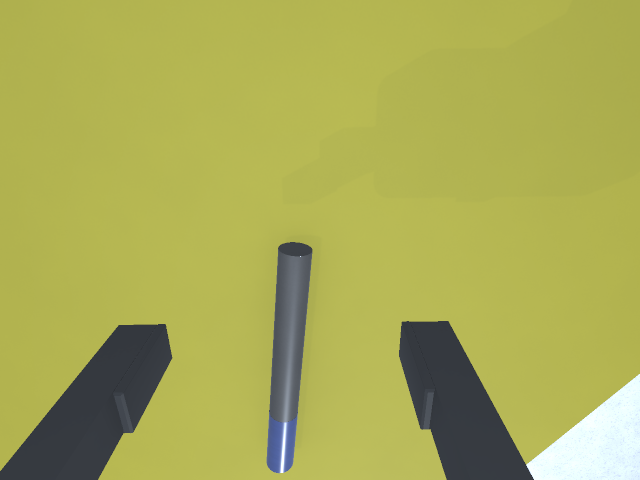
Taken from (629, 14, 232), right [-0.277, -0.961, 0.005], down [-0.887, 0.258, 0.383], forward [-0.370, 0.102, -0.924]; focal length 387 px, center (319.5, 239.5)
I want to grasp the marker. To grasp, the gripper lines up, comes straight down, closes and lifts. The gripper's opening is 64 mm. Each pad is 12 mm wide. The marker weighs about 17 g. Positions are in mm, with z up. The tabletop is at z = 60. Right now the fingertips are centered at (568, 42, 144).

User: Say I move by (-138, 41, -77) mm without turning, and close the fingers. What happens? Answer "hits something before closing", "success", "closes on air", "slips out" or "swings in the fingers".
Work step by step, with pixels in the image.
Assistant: Open fingertips: (249, 457) and (354, 455)
Their height above the table: 6 mm
Way in: clear.
The fingers overlap it by 10 mm from their tips.
Width at the pads: 16 mm
Once gripped, the pads press on it head-on.
Weight: about 17 g
Center of mass: (286, 369), 68 mm horizontally from the middle of where it's gripped
The pads can hold that.
Answer: success
